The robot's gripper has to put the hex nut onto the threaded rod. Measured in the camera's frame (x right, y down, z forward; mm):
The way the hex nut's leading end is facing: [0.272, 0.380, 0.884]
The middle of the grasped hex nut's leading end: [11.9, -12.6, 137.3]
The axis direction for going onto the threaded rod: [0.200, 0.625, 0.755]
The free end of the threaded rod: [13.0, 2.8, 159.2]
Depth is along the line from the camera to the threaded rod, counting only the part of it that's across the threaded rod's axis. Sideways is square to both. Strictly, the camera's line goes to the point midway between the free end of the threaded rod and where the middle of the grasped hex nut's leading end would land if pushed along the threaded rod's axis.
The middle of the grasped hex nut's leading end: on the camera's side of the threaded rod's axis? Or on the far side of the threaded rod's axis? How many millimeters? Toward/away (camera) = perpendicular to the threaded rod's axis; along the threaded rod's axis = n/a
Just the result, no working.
Camera's side, 2.5 mm
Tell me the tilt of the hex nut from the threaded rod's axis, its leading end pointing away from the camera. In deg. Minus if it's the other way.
15
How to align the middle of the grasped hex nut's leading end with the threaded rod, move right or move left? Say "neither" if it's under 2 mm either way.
Left
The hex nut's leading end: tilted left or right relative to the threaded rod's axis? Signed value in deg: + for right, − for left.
6
